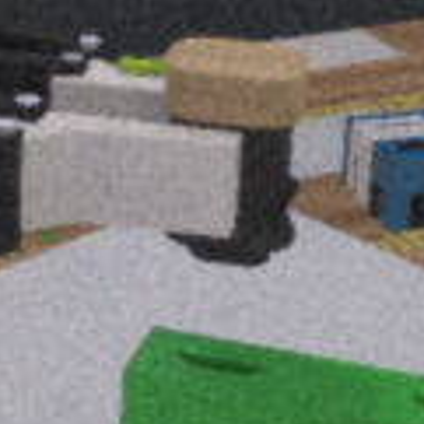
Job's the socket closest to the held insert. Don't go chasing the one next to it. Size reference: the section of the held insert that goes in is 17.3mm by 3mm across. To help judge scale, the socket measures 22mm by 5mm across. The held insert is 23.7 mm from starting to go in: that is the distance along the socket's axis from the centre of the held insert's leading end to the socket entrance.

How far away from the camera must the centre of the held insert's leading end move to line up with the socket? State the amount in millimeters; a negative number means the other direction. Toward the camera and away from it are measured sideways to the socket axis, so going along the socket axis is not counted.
-0.1

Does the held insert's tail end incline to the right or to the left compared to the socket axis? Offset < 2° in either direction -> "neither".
neither

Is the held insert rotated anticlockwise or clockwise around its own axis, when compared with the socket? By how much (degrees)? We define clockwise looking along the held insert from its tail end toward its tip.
5° anticlockwise

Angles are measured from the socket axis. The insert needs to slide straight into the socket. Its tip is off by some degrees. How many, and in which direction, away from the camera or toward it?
6 degrees, away from the camera.

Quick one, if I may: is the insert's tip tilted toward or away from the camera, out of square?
Away

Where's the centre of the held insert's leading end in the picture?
(226, 261)

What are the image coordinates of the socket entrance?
(220, 365)

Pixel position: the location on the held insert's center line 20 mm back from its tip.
(231, 174)

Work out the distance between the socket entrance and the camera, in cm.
29.8 cm

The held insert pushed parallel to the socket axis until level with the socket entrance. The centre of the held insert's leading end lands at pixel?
(219, 364)

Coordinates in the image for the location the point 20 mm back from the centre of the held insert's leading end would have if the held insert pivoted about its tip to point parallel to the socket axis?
(233, 170)

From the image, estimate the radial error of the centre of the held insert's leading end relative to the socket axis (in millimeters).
0.2
